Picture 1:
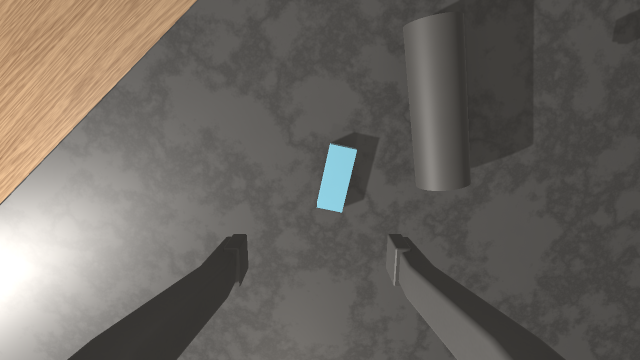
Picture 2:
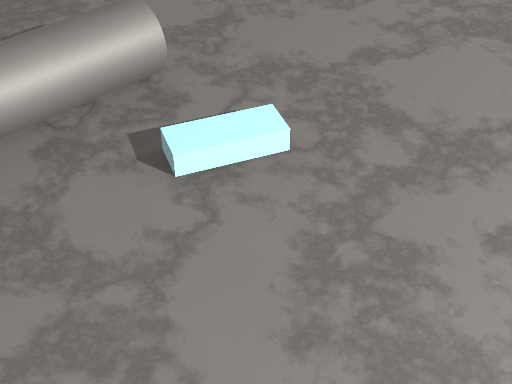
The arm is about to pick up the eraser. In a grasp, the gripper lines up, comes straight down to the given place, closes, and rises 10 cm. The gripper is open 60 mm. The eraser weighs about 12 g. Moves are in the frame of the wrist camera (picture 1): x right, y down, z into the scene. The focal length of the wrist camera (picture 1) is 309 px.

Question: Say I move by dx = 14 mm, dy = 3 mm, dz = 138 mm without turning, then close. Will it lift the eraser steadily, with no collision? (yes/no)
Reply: no

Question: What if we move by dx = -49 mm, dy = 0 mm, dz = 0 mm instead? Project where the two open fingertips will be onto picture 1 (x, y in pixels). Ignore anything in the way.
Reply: (135, 251) and (274, 251)

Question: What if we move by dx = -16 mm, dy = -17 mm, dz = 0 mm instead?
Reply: (210, 212) and (349, 212)

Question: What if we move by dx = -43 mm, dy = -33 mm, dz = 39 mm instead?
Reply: (186, 175) and (294, 176)

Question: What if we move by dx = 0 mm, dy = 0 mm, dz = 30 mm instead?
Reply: (261, 238) and (374, 238)

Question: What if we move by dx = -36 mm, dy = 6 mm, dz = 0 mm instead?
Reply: (164, 265) and (303, 265)

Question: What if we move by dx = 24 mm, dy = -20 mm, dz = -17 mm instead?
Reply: (302, 209) and (460, 209)

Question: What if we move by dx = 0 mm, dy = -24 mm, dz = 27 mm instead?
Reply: (260, 193) and (375, 193)

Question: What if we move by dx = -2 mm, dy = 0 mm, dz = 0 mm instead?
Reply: (242, 251) and (380, 251)
